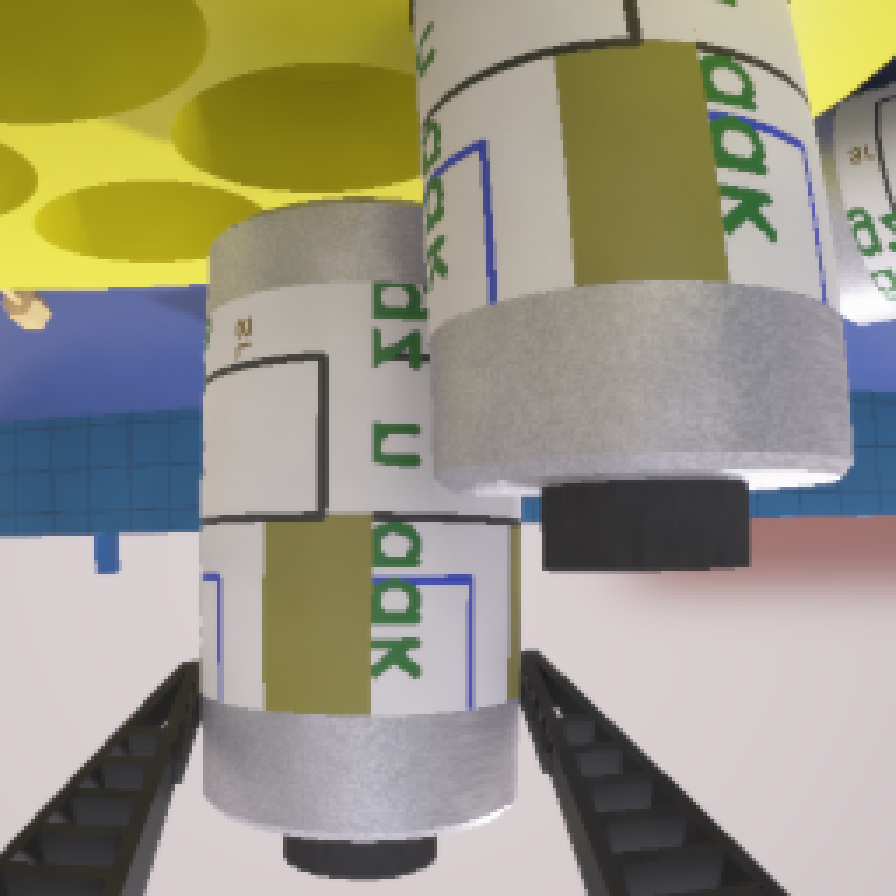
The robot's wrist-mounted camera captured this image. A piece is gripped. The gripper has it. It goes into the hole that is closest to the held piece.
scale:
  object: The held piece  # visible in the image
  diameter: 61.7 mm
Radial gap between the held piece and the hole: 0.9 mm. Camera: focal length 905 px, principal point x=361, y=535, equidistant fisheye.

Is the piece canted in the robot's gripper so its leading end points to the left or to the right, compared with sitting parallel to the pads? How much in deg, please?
right, 2°
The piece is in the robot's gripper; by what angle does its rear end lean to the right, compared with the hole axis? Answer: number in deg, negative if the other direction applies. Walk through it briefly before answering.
Leading end at x=362, y=251
50 mm back along its center line: x=361, y=497
If it were straight, that would be at x=368, y=497
The difference has a component of 7.2 px to the left
At about 5.13 px/mm, that's 7.2 / 5.13 = 1.4 mm
Its rear end leans asin(1.4 / 50) = 2° that way, so its leading end points to the right
Final answer: -2
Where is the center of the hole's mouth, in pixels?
x=323, y=136
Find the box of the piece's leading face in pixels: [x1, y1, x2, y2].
[220, 197, 505, 292]
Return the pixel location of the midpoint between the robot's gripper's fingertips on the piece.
x=360, y=667
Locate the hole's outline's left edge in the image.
x=173, y=144
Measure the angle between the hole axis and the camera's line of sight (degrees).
64°
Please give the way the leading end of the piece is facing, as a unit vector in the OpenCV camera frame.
[0.00, -1.00, 0.03]
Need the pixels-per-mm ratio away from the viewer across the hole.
2.0
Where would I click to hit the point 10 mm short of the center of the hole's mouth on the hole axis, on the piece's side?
x=323, y=179
